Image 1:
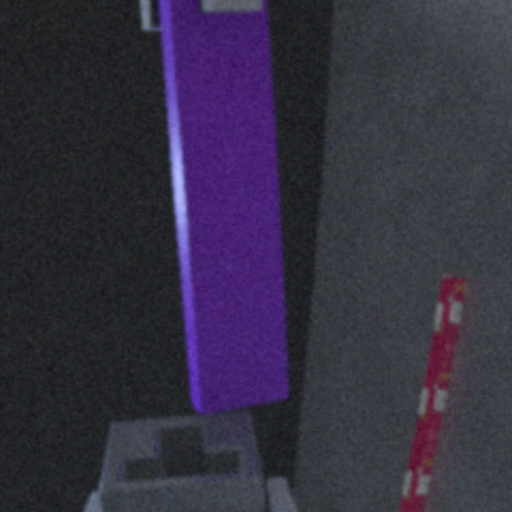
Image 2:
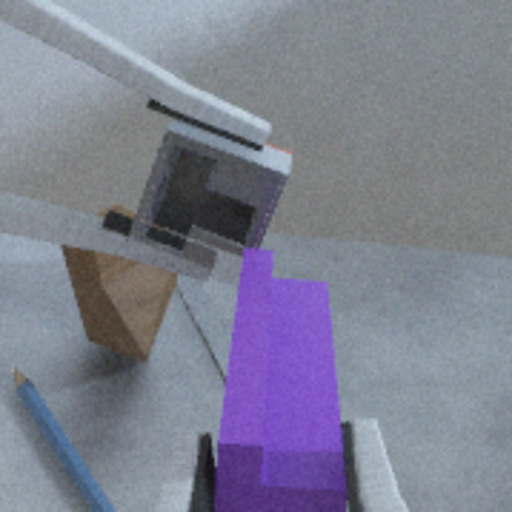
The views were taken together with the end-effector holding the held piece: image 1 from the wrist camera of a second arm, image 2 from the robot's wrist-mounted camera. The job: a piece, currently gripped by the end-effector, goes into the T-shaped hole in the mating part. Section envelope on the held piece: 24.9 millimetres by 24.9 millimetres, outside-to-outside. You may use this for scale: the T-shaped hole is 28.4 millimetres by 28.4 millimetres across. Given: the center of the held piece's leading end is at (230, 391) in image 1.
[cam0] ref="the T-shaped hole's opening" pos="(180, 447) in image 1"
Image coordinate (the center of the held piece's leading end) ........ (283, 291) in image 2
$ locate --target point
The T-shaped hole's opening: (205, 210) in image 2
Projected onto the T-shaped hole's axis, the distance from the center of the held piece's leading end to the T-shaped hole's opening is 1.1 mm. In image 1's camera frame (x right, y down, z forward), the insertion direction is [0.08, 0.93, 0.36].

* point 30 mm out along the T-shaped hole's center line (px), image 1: (168, 333)
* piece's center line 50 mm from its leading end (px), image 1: (218, 215)
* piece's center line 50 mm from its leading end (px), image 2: (282, 360)
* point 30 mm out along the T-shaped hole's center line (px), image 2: (192, 238)
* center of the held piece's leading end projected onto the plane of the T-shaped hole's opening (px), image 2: (283, 290)
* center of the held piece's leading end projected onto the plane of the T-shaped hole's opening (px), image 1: (230, 395)
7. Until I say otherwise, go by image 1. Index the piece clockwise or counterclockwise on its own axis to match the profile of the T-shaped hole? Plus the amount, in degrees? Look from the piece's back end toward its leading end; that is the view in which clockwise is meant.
clockwise, 16.6°
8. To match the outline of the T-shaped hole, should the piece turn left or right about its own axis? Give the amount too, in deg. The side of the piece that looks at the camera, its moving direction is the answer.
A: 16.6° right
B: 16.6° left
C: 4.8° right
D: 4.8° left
B
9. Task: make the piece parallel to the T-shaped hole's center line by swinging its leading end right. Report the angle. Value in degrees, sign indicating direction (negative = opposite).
0.8
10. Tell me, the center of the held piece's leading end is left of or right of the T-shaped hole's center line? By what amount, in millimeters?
right, 14.4 mm
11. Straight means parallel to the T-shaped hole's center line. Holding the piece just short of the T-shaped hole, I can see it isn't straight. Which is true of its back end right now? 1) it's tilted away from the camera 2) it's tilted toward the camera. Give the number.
1
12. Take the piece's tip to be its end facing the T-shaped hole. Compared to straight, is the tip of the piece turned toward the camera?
Yes
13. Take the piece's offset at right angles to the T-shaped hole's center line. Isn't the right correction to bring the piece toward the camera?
Yes
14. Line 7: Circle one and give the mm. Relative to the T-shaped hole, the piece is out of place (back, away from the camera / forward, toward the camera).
Back, away from the camera, 29.9 mm
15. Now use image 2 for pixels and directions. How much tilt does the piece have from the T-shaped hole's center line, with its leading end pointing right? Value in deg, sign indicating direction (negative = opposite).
-1.9
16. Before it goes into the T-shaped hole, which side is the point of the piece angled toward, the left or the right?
It's angled toward the left.
